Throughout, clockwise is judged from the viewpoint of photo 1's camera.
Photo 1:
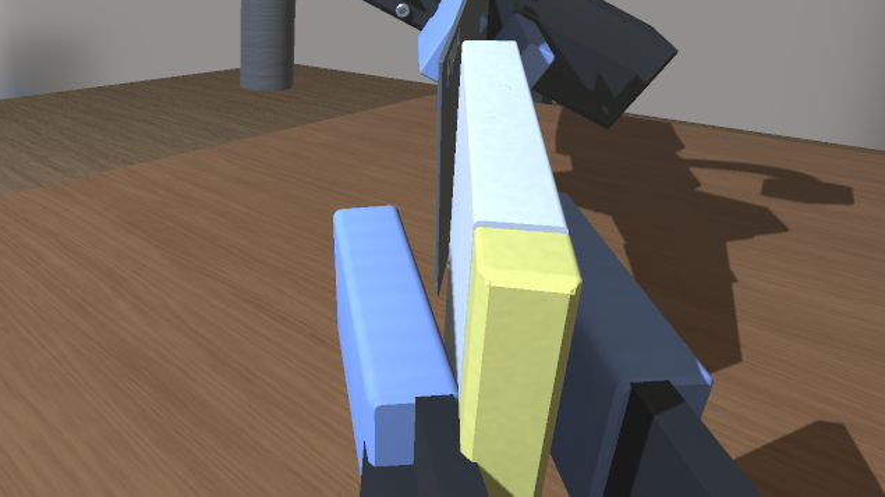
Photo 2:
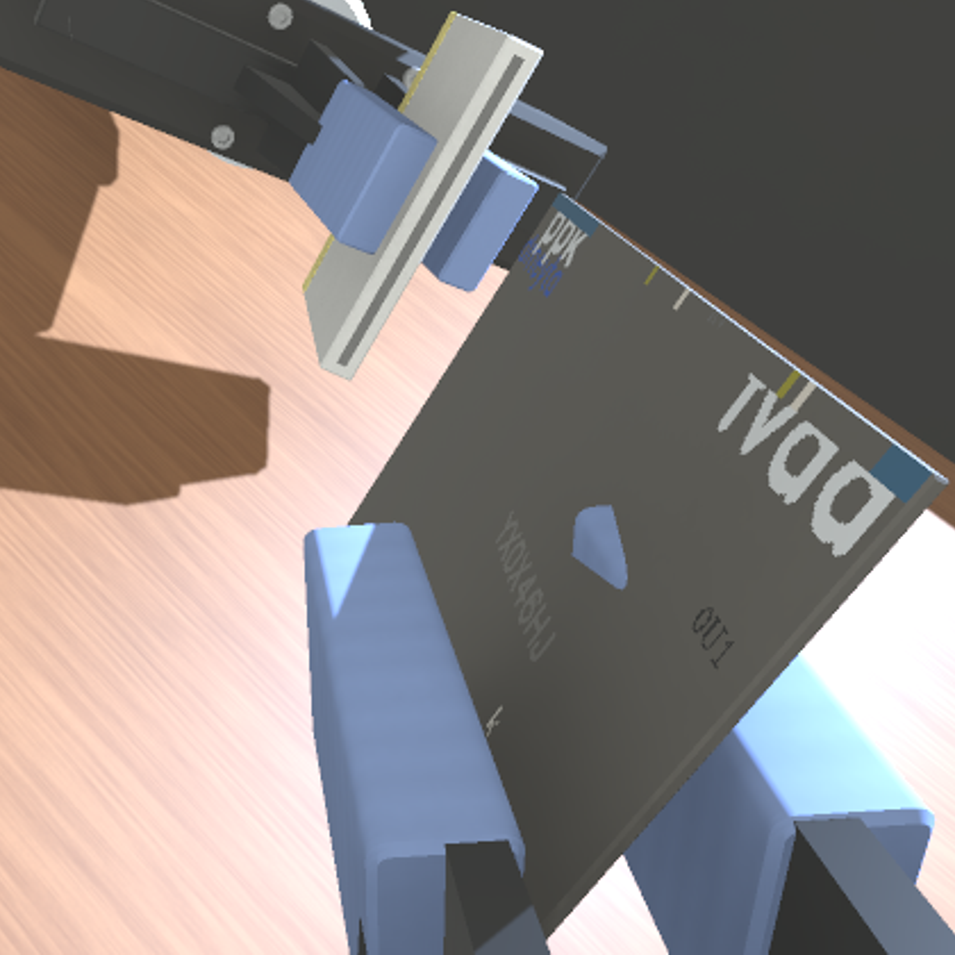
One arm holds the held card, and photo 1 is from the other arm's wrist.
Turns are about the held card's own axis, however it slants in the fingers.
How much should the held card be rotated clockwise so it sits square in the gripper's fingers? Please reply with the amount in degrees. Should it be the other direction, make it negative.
32
